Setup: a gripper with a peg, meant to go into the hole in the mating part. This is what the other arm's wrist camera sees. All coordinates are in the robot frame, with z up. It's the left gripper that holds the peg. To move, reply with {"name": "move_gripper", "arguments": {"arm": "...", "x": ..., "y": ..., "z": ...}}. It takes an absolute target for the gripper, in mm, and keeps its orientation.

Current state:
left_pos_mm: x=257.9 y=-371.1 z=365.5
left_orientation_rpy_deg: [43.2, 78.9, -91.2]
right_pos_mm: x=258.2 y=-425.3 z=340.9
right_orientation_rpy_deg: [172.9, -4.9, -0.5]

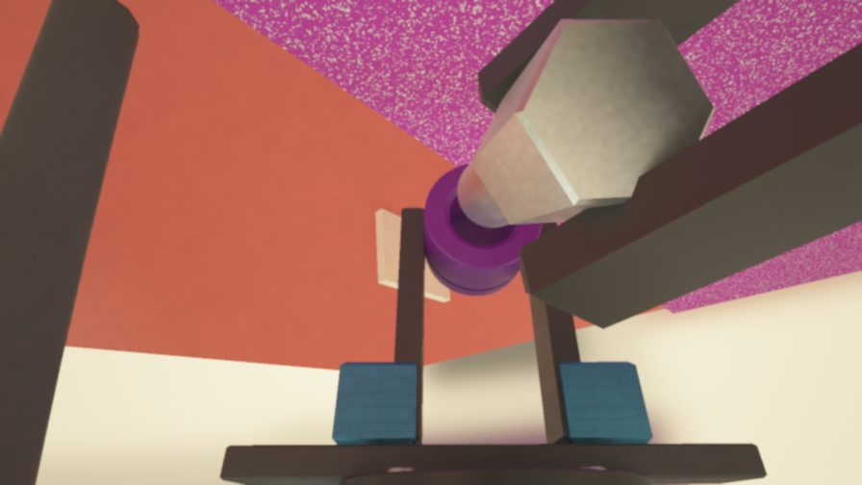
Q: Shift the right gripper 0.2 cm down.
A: {"name": "move_gripper", "arguments": {"arm": "right", "x": 258.2, "y": -425.3, "z": 338.9}}
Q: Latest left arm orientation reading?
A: [43.2, 78.9, -91.2]
